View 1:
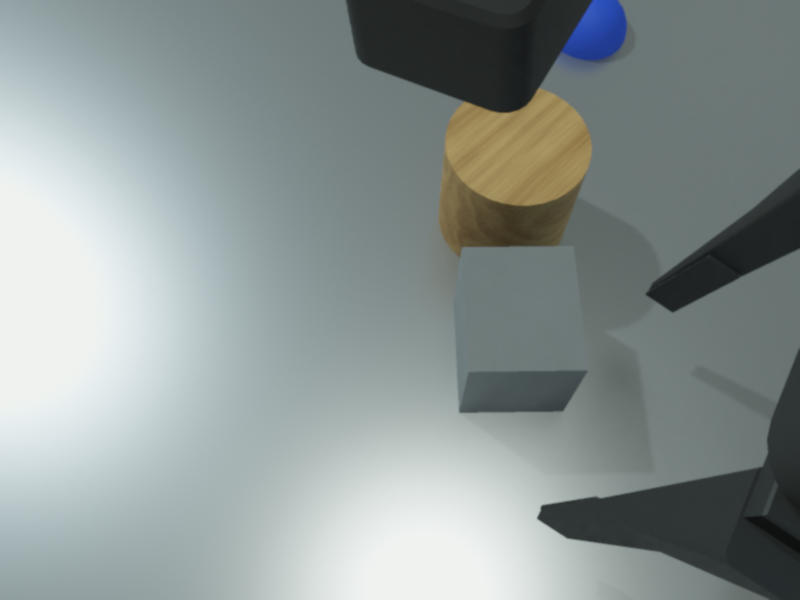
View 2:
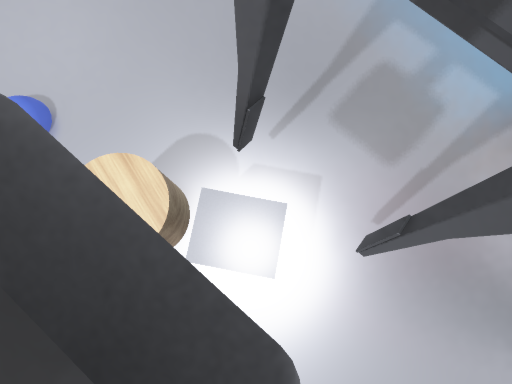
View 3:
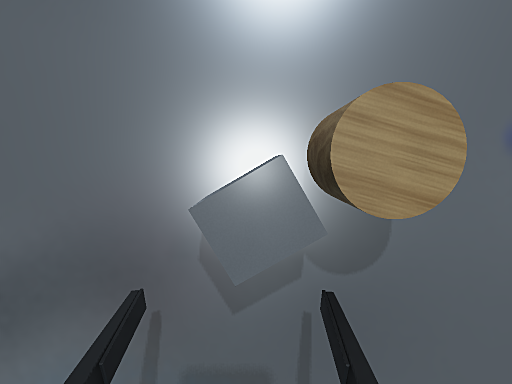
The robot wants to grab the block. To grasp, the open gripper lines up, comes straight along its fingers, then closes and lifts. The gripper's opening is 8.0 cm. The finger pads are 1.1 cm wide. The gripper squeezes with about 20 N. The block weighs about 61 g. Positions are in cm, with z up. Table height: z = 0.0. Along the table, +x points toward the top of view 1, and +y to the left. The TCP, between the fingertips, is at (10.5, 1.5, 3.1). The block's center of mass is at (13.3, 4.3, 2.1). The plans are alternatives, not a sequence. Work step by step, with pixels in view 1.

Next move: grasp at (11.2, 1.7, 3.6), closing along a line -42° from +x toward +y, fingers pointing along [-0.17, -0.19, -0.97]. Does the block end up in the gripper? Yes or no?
Open fingertips: (527, 468) and (678, 291)
Their height above the table: 3.6 cm
Way in: clear.
The fingers overlap it by 0.8 cm from their tips.
They meet a corner or a slope.
That's too steep for friction to hold.
Answer: No

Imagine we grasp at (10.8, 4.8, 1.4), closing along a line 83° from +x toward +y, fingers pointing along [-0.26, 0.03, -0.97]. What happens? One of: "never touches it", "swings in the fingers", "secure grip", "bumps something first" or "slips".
Open fingertips: (384, 395) and (621, 425)
Their height above the table: 1.4 cm
Way in: clear.
The fingers overlap it by 3.1 cm from their tips.
Width at the pads: 3.7 cm
Once gripped, the pads press on it head-on.
Weight: about 61 g
Center of mass: (514, 332)
The pads can hold that.
Answer: secure grip
